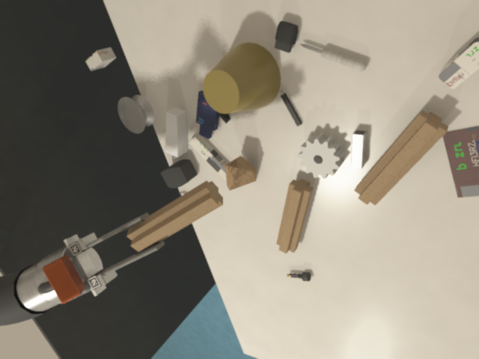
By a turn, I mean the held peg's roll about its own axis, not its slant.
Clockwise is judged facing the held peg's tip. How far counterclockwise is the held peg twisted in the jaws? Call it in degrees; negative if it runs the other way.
31
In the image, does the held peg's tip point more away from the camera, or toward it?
Toward
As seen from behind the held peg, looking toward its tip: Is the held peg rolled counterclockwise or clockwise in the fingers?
Clockwise
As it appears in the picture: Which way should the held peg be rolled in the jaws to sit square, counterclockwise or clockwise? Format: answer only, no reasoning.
Clockwise
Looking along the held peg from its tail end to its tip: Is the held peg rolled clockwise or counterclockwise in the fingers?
Clockwise
